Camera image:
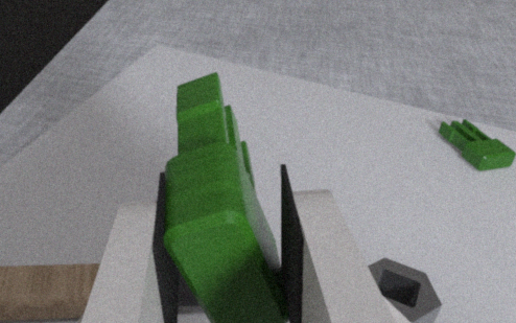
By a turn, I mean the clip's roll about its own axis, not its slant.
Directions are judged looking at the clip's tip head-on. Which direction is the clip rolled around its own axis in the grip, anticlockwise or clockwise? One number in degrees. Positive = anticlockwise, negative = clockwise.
-16.5
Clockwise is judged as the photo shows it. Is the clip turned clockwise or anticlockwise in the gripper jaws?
Anticlockwise
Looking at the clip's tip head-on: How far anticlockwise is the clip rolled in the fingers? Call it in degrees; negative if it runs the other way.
-16.5
